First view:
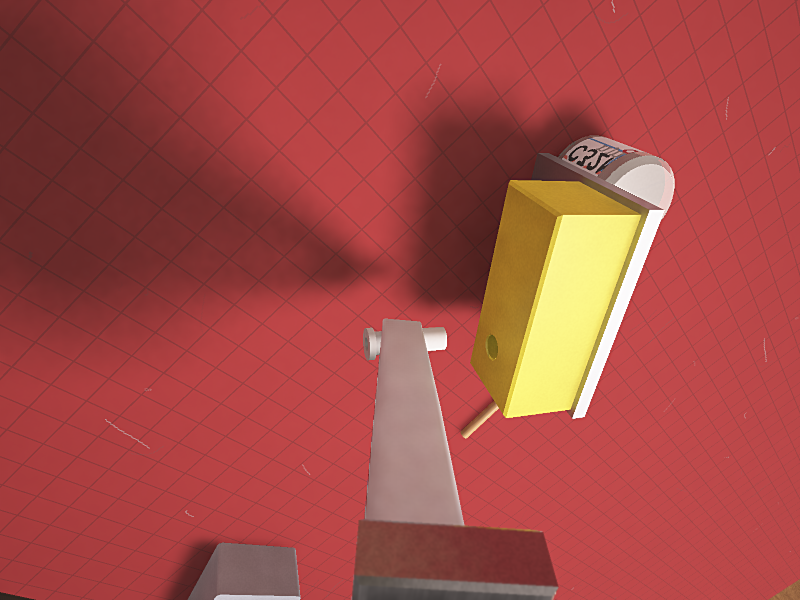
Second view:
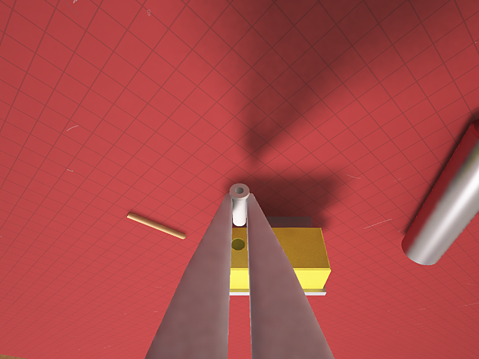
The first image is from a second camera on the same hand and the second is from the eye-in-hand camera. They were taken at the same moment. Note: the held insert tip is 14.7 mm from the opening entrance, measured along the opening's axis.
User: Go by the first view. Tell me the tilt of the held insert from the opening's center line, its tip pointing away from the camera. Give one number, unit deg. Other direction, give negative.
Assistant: 0

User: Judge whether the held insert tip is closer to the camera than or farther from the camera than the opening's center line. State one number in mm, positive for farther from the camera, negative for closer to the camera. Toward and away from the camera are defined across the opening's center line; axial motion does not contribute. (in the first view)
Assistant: +4

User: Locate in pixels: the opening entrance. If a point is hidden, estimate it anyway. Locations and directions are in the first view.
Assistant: (491, 347)

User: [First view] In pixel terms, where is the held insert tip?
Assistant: (442, 338)

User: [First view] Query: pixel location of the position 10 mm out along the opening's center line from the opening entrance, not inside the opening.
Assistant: (462, 349)

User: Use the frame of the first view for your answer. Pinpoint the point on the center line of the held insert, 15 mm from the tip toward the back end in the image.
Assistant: (397, 341)

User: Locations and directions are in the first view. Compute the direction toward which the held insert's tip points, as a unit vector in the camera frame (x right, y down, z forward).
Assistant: [0.96, -0.05, 0.28]

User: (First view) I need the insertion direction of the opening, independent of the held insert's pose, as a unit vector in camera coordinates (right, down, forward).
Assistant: [0.96, -0.05, 0.28]

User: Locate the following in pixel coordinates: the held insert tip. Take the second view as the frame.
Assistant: (239, 220)

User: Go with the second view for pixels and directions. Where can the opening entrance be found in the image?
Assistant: (238, 244)

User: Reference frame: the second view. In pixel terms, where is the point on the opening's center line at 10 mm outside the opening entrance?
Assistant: (237, 234)

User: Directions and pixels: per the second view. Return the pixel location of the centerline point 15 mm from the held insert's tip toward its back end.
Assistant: (239, 203)

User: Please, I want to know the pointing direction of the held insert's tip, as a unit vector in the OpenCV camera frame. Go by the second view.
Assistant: [0.00, 0.70, 0.71]

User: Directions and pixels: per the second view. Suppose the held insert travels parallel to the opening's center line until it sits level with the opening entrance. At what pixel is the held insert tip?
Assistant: (239, 235)

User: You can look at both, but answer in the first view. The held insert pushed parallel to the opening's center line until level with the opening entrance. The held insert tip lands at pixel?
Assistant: (484, 334)
